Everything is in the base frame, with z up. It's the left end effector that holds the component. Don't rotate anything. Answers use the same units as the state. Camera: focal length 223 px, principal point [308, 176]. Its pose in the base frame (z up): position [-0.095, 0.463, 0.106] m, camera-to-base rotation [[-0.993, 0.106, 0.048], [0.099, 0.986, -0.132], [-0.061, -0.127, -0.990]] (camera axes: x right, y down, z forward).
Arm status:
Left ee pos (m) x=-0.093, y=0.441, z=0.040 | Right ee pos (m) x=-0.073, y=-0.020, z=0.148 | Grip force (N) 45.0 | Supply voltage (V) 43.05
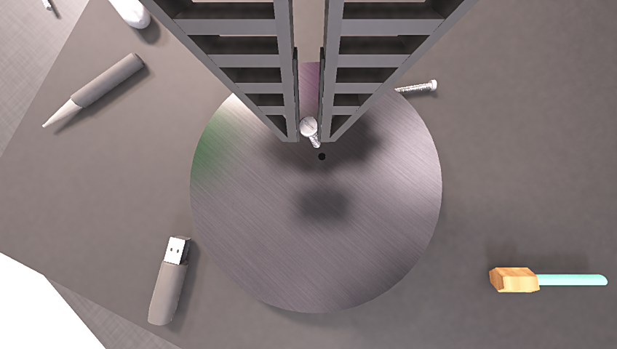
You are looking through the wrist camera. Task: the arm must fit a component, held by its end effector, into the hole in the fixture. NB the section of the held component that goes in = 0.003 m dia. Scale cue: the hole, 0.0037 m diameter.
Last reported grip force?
45.0 N
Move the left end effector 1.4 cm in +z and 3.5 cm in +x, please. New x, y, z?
x=-0.058, y=0.441, z=0.054
